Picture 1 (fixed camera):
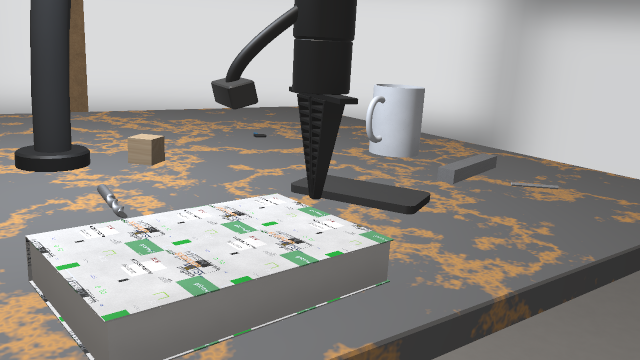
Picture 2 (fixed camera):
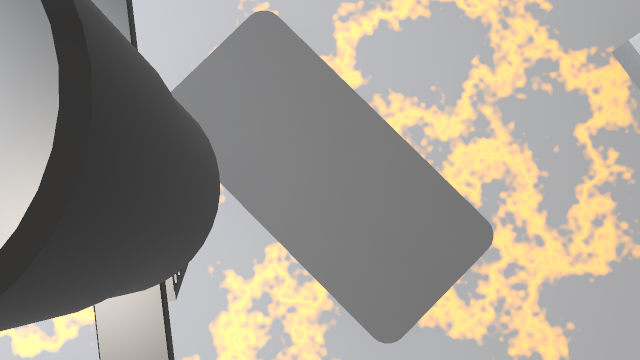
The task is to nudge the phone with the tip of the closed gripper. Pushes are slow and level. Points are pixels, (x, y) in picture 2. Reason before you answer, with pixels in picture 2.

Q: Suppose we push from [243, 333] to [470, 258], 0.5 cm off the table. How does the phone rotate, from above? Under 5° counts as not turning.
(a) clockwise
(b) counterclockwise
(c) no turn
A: Center of mass: [324, 173]
Looking along the push, its line passes 5.9 cm right of the center of mass.
Pushing on the right turns it counterclockwise.
Answer: b
